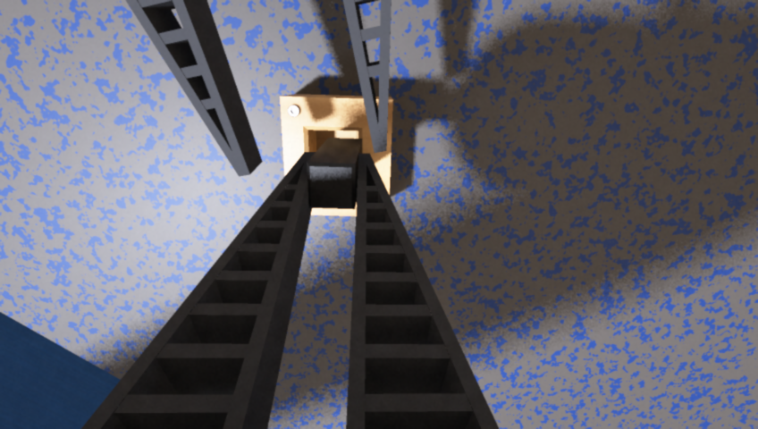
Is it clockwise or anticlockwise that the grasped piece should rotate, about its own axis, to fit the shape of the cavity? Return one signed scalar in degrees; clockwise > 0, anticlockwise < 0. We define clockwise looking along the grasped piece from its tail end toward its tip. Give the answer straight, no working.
0
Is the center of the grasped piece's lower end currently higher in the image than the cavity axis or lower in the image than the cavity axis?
Higher
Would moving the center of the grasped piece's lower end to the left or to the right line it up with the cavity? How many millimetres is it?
Left, 5.5 mm
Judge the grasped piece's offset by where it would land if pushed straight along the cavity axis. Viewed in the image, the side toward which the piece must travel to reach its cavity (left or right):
Left
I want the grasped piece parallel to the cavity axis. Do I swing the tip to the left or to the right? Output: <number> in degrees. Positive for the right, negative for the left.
0
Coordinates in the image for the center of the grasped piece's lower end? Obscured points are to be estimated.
(345, 154)
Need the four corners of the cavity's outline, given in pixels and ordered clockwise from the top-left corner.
(307, 130), (358, 131), (357, 181), (309, 179)
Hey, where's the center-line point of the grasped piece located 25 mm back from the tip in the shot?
(339, 167)
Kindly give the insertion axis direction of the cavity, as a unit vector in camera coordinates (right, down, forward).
[0.00, -0.35, 0.94]
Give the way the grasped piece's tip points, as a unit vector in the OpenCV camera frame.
[0.00, -0.35, 0.94]
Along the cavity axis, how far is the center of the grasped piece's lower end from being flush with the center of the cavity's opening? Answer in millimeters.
Unclear from nearly end-on: roughly 0 to 15 mm. A look from the side would help.
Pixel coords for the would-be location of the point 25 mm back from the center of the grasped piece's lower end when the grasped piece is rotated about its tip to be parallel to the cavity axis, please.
(339, 167)
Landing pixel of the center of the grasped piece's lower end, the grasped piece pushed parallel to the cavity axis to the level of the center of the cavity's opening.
(345, 154)
